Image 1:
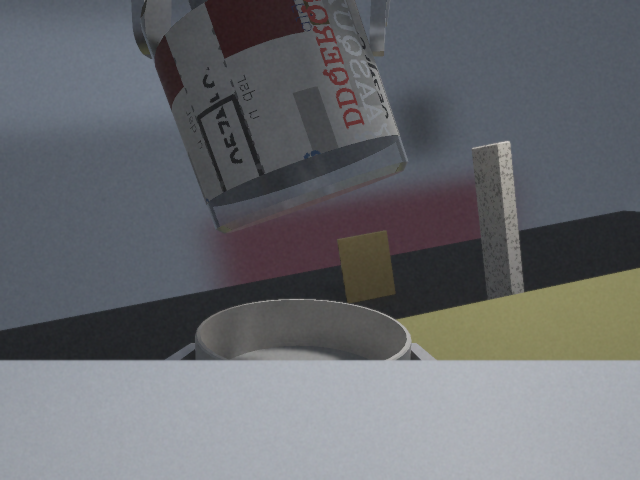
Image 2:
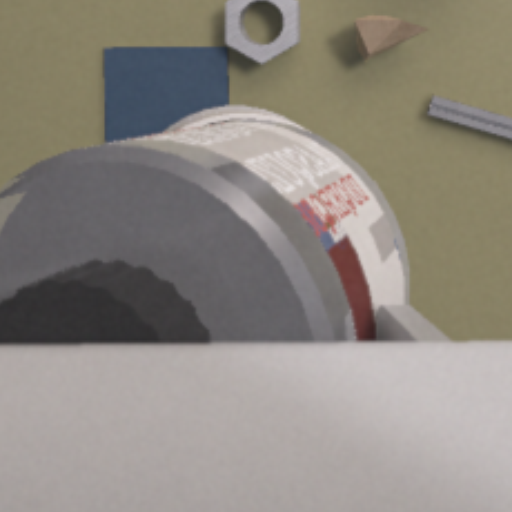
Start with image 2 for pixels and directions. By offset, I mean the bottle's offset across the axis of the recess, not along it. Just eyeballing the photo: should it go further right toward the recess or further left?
It should go further left.
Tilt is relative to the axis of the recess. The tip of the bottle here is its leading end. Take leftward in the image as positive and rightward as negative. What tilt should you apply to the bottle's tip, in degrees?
22°
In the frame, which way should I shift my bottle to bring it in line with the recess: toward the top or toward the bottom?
bottom
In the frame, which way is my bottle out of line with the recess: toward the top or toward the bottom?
top
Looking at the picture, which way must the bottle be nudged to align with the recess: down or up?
Down
